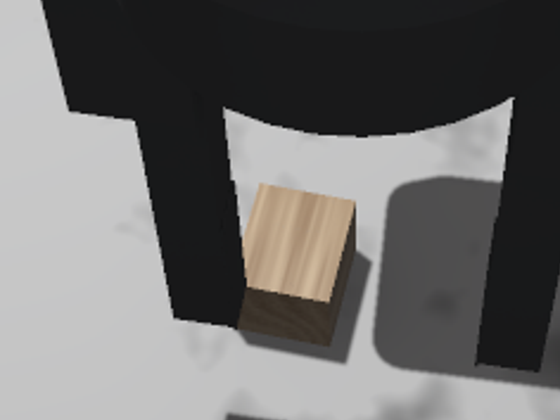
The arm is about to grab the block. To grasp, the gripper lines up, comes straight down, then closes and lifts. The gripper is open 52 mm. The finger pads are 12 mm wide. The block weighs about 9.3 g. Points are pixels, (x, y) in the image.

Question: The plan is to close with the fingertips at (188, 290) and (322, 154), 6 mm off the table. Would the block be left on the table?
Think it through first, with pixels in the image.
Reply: Way in: clear.
The fingers overlap it by 16 mm from their tips.
They meet a corner or a slope.
That's too steep for friction to hold.
Answer: Yes.
